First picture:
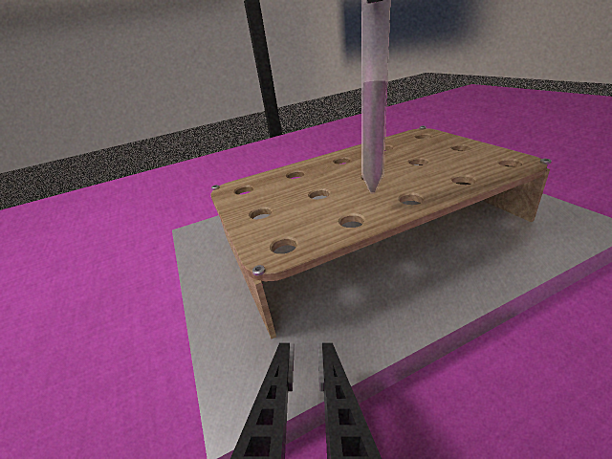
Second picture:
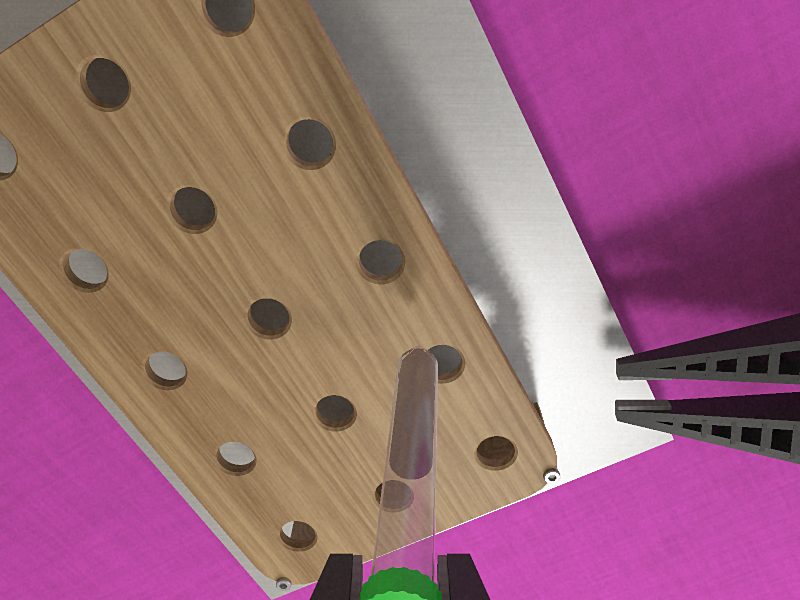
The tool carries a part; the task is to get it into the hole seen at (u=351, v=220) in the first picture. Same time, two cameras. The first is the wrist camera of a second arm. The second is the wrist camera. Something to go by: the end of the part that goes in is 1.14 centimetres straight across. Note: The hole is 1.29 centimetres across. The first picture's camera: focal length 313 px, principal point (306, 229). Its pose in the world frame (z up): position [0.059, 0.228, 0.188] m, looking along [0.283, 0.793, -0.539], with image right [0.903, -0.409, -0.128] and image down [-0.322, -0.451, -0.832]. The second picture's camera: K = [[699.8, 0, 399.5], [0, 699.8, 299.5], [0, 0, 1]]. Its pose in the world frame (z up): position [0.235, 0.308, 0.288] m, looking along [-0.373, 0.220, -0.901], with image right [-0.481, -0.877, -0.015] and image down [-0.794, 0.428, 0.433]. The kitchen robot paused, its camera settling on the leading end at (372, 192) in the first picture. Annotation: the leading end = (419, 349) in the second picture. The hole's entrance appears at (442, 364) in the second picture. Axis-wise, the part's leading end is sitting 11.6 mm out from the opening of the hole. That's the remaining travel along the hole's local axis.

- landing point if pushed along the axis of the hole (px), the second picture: (418, 330)
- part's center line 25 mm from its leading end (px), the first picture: (373, 146)
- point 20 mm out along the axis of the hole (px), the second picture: (444, 399)
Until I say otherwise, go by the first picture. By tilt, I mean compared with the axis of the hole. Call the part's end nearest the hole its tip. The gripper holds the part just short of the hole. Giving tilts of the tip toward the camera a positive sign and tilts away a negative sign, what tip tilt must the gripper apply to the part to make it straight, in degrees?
-3°
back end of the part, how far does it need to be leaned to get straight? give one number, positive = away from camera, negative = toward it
-3°
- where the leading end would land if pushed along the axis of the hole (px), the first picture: (372, 211)
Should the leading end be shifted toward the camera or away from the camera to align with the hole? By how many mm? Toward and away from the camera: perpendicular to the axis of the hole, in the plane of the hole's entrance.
toward, 8.1 mm
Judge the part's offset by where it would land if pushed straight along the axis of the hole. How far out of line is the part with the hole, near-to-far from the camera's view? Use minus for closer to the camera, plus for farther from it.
+8.1 mm
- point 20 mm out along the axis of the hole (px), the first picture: (349, 186)
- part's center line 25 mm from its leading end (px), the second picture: (415, 394)
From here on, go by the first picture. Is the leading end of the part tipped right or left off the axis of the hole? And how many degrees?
left, 2°
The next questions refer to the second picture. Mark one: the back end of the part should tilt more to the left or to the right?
right
